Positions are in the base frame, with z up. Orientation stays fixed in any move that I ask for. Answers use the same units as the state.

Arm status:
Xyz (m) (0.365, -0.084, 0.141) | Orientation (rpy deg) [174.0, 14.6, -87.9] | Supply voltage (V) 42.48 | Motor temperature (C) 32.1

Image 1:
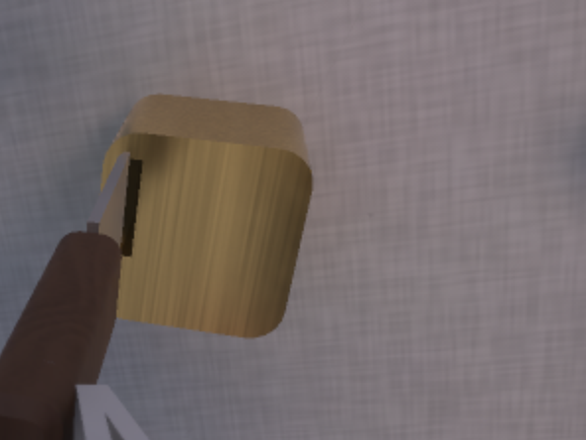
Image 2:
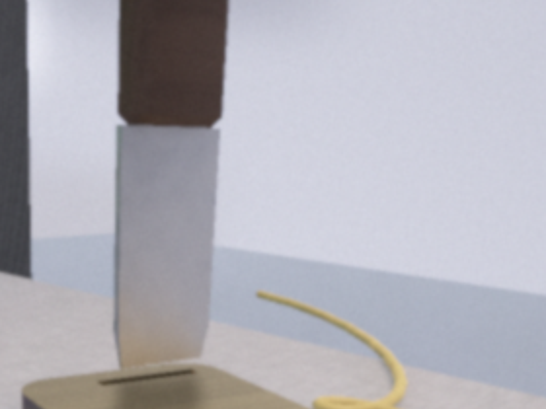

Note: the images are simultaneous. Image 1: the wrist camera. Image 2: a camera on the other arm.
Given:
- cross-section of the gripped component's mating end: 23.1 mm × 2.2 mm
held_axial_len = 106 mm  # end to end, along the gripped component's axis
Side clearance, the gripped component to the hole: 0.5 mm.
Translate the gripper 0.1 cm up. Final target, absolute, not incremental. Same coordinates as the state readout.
(0.365, -0.084, 0.142)

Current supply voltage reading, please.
42.48 V
